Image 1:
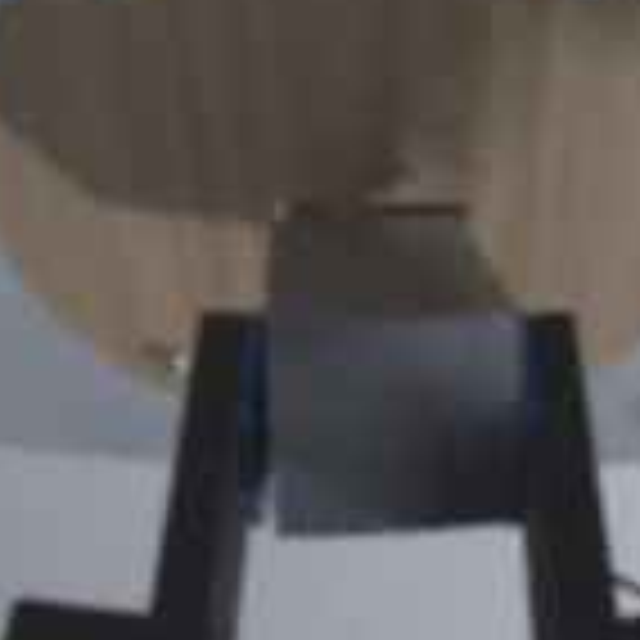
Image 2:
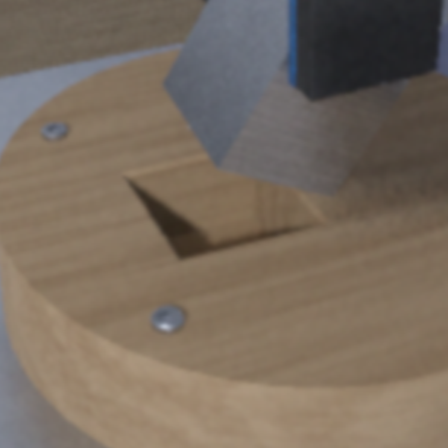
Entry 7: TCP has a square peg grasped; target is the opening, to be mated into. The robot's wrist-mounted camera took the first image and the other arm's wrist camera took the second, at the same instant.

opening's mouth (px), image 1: (368,273)
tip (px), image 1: (366,306)
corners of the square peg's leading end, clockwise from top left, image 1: (268,221), (459,214), (460,383), (275,392)
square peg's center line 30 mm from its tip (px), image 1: (388,398)
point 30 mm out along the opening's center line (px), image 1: (362,444)
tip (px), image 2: (246,140)
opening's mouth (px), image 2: (222,196)
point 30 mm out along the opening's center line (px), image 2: (227,36)
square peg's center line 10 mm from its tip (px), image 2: (276,90)
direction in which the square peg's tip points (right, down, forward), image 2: [-0.41, 0.77, 0.49]
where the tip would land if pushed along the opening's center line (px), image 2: (244,191)
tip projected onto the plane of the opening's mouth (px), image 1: (368,252)

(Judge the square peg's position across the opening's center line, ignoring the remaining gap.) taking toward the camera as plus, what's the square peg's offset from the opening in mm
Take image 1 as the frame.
+4.1 mm

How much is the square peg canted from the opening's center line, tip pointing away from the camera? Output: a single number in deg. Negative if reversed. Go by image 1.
27
